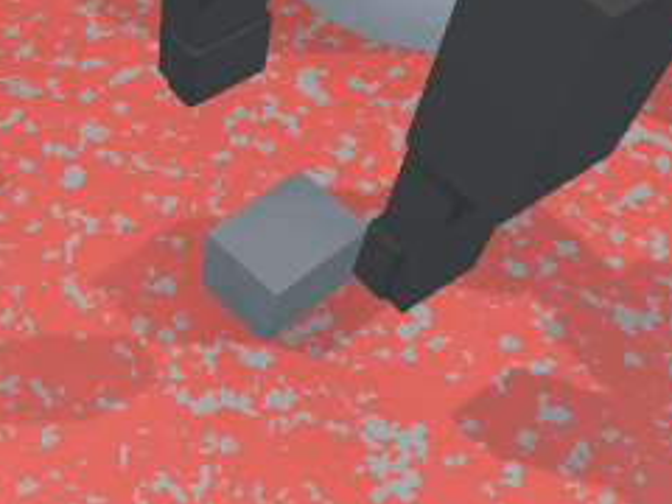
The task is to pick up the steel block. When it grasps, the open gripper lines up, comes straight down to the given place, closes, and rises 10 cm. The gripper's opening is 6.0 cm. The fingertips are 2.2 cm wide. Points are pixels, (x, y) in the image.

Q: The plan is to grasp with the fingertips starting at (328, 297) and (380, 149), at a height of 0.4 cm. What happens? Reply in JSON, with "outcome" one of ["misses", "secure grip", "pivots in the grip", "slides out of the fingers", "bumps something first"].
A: {"outcome": "bumps something first"}
